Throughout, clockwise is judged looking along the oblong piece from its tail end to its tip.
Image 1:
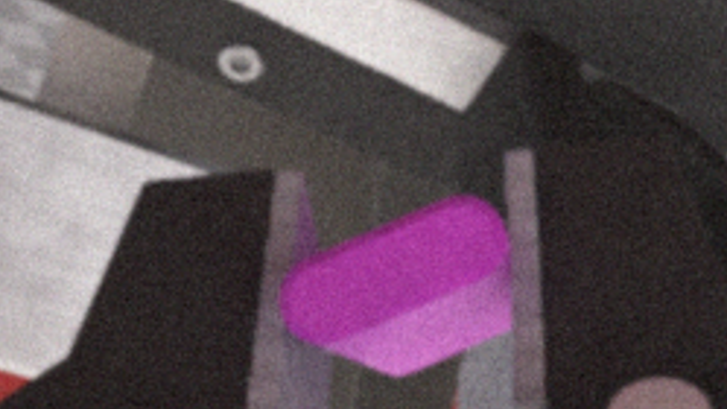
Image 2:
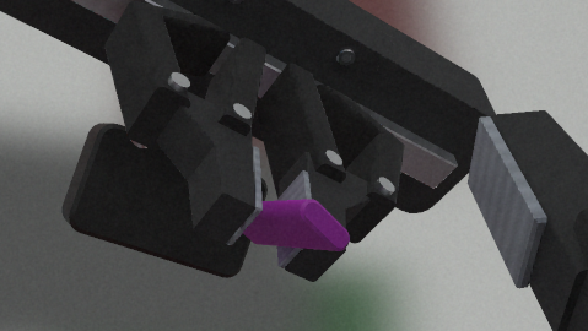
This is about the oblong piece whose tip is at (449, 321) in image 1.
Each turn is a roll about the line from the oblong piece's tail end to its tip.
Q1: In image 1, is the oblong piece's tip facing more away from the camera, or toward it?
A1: away

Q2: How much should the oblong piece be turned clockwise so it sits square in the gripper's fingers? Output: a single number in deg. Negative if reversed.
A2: 18.8

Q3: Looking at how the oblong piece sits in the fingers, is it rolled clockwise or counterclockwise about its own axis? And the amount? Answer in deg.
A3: counterclockwise, 18.8 degrees
